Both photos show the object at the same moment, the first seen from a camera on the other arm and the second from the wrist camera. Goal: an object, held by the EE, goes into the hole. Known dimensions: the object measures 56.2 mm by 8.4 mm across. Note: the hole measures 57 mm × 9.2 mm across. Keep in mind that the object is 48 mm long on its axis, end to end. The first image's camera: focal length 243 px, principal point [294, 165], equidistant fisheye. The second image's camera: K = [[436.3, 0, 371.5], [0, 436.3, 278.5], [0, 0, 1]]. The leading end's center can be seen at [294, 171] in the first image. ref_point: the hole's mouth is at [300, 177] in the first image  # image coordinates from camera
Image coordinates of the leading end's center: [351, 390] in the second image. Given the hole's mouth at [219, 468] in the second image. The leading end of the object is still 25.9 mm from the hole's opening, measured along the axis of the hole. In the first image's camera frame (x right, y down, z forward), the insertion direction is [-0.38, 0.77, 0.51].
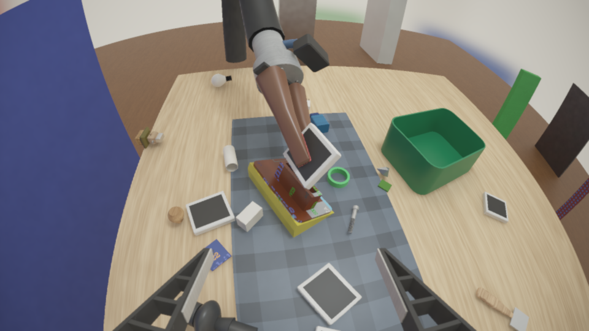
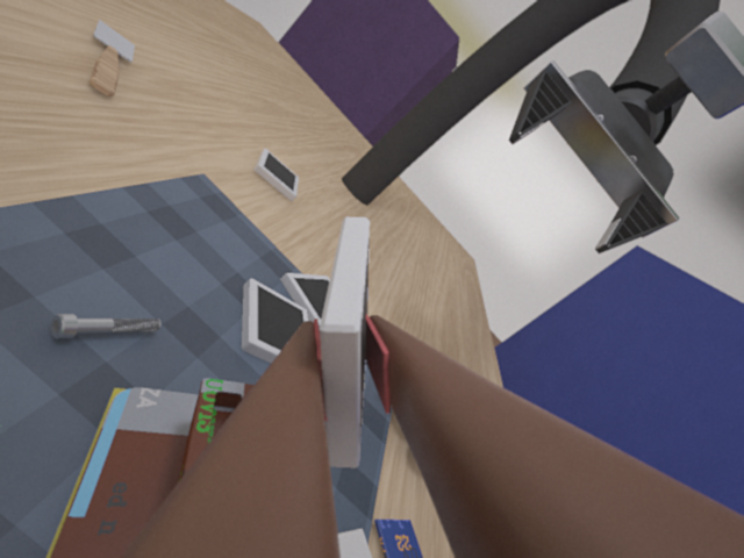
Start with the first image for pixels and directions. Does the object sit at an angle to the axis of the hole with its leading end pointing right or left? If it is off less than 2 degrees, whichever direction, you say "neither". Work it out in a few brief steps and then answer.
Leading end at [294, 171]
30 mm back along its center line: [313, 150]
If it were straight, that would be at [306, 148]
The difference has a component of 7.7 px right
At about 0.99 px/mm, that's 7.7 / 0.99 = 7.8 mm
Its tail end leans asin(7.8 / 30) = 15° that way, so its leading end points left
Answer: Left

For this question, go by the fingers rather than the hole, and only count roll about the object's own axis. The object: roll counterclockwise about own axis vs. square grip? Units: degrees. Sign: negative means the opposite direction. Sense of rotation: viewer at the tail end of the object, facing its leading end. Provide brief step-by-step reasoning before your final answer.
Across its leading end, its midline runs from [285, 155] to [306, 188]
Square in the fingers, that would run from [282, 154] to [309, 189]
So it's rolled about 12° clockwise
Answer: -12

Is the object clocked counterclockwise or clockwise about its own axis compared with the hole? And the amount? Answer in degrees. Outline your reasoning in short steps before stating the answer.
Across its leading end, its midline runs from [285, 155] to [306, 188]
Matched to the hole, that would run from [282, 154] to [309, 189]
So it's rolled about 12° clockwise
Answer: 12 degrees clockwise

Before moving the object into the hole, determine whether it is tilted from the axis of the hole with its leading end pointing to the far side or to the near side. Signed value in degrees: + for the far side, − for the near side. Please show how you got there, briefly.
If it were straight, the object would be seen about 58° from end-on
It's seen about 73° from end-on
Its tail end leans 73 - 58 = 15° to the far side, so its leading end points to the near side
Answer: -15

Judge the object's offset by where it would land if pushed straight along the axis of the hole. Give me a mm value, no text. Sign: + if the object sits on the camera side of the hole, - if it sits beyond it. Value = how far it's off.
35.4
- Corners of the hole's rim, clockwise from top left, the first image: [285, 163], [290, 162], [317, 192], [312, 193]
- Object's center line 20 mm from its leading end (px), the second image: [350, 341]
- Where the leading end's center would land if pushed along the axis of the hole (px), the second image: [325, 438]
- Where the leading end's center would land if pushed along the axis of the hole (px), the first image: [286, 188]
